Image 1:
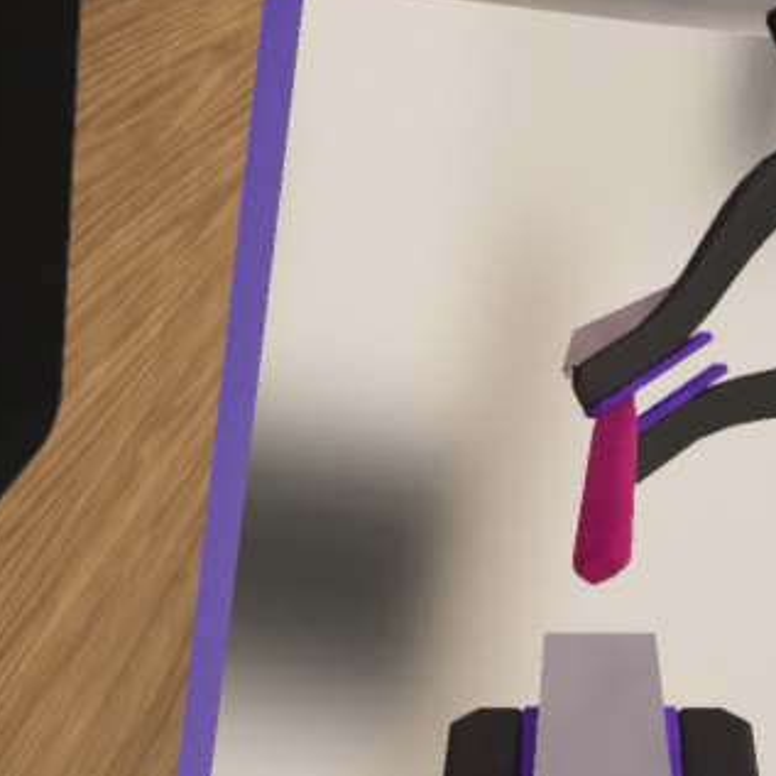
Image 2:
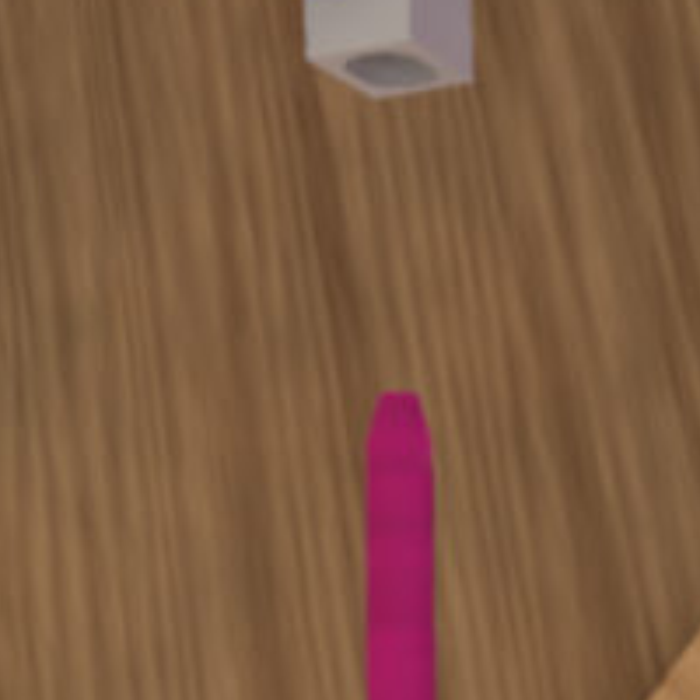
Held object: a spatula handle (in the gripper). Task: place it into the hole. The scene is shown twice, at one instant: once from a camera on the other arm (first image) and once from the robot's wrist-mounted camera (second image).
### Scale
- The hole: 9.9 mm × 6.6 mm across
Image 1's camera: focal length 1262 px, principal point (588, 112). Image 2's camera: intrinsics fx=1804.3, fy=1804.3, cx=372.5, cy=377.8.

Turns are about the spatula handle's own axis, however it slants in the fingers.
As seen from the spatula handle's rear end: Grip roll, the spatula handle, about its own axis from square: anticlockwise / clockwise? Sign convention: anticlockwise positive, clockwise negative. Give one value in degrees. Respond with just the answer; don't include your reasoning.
0
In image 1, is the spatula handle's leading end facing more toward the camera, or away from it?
Toward
